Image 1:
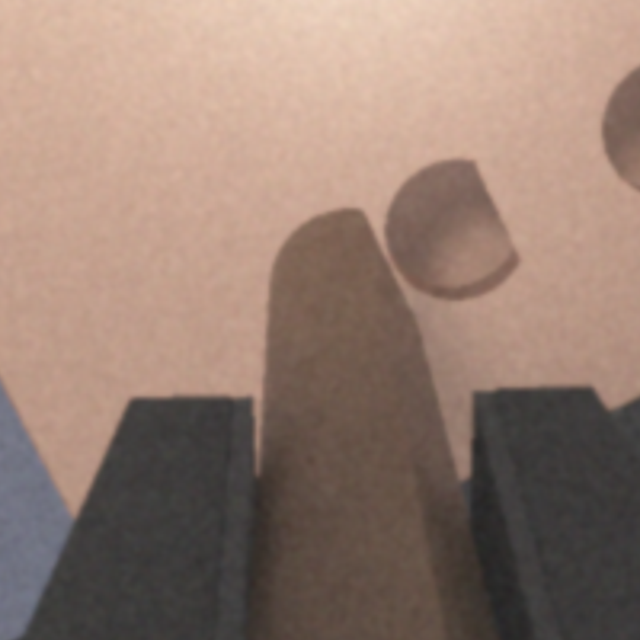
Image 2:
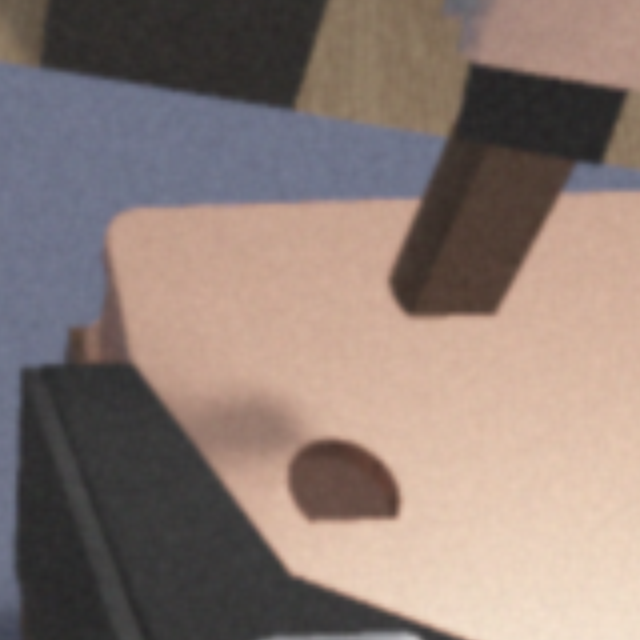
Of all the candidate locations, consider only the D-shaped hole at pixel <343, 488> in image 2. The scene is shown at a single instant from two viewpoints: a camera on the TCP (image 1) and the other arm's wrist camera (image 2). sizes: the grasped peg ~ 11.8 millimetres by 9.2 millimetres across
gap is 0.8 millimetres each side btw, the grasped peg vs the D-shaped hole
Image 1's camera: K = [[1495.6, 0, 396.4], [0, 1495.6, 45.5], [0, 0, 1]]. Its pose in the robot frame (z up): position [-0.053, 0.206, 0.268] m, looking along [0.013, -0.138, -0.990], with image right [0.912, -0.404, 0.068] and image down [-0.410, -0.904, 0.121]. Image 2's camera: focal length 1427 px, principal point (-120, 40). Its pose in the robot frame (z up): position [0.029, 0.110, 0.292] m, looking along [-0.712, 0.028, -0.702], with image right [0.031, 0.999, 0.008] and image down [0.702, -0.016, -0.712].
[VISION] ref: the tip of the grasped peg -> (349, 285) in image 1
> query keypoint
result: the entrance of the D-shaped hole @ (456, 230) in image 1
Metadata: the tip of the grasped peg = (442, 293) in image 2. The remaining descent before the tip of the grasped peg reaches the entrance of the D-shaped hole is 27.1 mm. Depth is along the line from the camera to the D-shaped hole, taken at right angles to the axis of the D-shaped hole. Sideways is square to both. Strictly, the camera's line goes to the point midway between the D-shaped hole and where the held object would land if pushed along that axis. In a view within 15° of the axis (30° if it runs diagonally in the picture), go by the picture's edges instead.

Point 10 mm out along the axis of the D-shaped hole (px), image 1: (469, 258)
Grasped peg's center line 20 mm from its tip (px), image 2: (498, 176)
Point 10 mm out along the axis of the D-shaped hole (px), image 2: (364, 445)
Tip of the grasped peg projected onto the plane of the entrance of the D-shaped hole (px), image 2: (380, 421)
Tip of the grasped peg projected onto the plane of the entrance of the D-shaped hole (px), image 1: (338, 202)
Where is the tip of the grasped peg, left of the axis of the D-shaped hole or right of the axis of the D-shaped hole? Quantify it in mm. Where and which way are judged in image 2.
Right, 0.4 mm
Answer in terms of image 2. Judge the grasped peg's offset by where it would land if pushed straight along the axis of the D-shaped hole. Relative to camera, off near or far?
Far
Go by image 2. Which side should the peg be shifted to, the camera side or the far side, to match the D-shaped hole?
The camera side, 11.2 mm.
